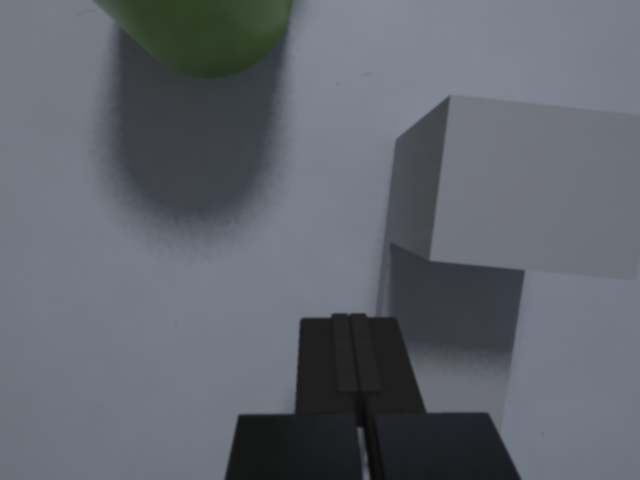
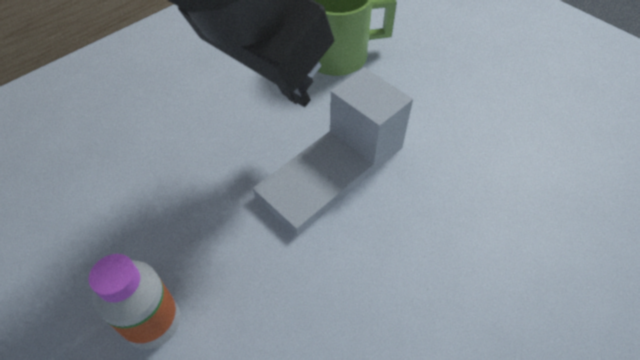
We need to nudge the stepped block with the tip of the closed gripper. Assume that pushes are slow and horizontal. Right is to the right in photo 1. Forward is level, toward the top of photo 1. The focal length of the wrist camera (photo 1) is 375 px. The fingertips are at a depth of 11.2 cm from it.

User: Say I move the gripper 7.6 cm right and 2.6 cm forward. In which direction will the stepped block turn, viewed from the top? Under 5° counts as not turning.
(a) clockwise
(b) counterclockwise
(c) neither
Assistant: c

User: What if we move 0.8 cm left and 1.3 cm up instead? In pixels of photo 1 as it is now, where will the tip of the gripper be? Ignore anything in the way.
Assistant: (323, 346)

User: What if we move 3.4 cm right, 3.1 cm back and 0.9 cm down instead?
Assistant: (446, 411)
